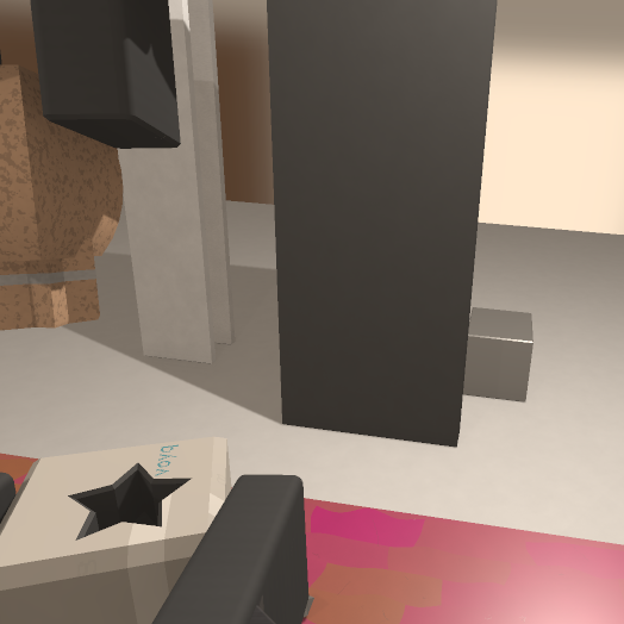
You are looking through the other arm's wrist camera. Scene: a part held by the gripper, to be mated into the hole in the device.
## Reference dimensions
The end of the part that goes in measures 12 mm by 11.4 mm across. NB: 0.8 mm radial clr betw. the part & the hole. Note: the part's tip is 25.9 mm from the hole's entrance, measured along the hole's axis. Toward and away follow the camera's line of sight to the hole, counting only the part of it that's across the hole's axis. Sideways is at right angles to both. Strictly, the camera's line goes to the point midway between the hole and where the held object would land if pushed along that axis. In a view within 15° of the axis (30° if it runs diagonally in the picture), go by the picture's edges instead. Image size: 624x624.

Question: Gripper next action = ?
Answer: Tilt the part's rear end 4 degrees to the left and 14 degrees toward the viewer, pivoting on its tip. Twist it 13 degrees anticlockwise, as seen from its rear end. Move the part 5.6 mm to the right and 8.2 mm toward the viewer. Then push it straight in.
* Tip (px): (48, 323)
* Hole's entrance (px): (128, 498)
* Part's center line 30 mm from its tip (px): (22, 98)
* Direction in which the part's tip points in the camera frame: [0.04, 0.99, 0.12]
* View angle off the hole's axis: 54 degrees
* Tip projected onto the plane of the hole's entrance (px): (80, 479)
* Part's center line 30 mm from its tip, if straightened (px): (1, 91)
